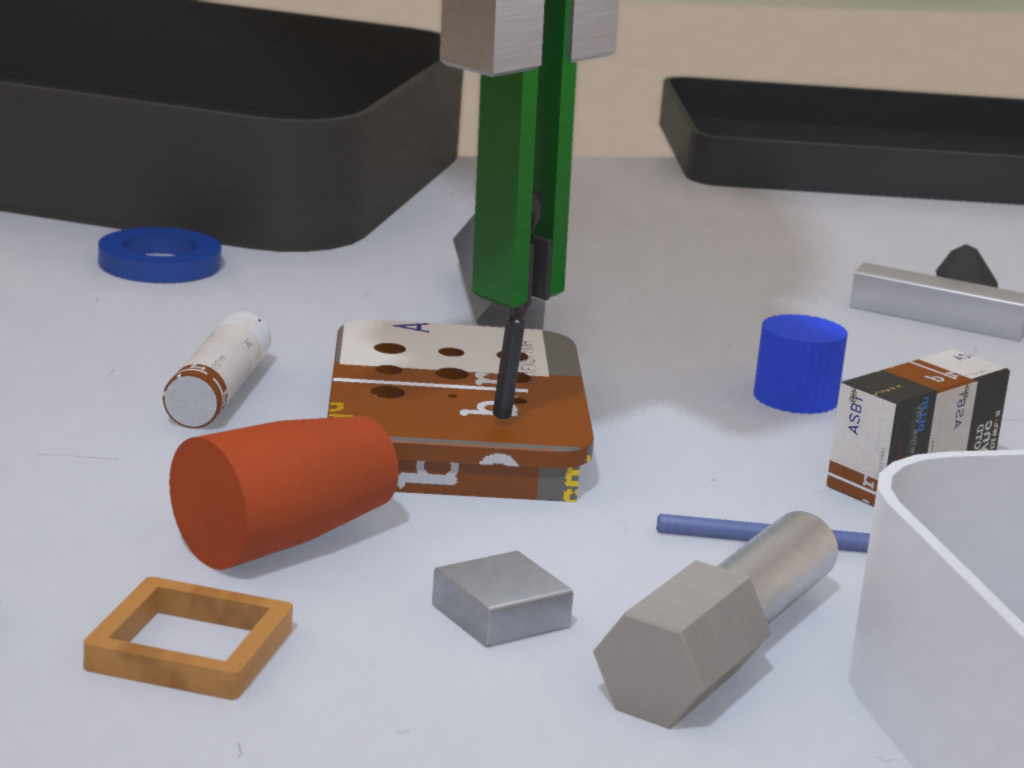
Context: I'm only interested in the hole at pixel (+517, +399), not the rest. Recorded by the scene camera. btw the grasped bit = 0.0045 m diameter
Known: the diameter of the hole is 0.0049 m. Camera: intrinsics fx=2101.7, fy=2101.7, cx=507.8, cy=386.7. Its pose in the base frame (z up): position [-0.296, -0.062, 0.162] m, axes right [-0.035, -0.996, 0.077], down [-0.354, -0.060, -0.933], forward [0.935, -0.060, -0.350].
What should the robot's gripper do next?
Tilt the grasped bit's tail end 3° left, pivoting on its bottom. Move the grasped bit 0.0033 m right and 0.0173 m farther from the camera. Then push it straight in.
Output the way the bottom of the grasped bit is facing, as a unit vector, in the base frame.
[-0.01, 0.06, -1.00]
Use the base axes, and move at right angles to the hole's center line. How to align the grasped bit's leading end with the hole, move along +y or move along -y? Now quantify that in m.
-y, 0.0045 m
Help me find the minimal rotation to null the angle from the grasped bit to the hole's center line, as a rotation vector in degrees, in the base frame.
[-4, -1, 0]
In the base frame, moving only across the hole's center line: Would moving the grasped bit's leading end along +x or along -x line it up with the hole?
+x
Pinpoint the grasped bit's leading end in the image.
(501, 416)
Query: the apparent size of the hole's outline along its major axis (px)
20 px
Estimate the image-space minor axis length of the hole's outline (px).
7 px
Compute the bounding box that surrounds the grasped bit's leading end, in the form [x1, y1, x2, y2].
[494, 413, 509, 419]
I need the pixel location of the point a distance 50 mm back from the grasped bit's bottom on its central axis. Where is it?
(532, 210)
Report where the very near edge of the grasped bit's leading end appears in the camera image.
(501, 418)
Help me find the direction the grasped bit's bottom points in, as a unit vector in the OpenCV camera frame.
[-0.14, 0.93, 0.34]
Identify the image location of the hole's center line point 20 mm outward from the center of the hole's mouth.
(523, 321)
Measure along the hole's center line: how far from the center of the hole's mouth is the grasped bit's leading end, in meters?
0.0022 m
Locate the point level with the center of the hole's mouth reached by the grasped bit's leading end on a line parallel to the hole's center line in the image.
(501, 424)
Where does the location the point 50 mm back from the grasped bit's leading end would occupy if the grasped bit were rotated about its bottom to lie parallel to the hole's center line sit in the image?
(518, 209)
